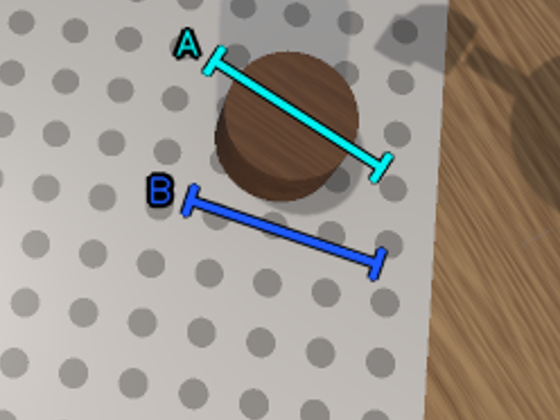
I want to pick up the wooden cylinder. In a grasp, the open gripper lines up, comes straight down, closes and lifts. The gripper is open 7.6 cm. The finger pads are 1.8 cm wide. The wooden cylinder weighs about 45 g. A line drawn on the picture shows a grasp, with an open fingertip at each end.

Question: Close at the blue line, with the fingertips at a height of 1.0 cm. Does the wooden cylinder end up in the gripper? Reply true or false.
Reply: false
